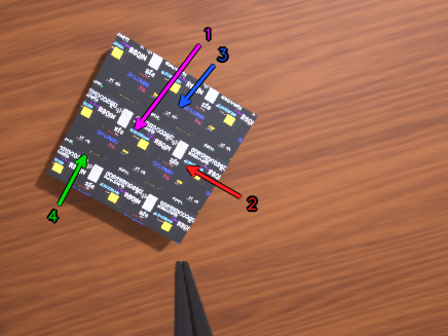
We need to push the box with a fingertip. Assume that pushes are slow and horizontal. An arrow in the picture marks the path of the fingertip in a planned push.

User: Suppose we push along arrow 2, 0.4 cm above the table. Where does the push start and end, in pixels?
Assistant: From (239, 196) to (188, 167)

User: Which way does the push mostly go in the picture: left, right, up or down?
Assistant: left

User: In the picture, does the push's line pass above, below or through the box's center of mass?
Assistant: Through it

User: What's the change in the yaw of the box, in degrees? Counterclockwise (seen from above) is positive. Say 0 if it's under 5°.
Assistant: 0
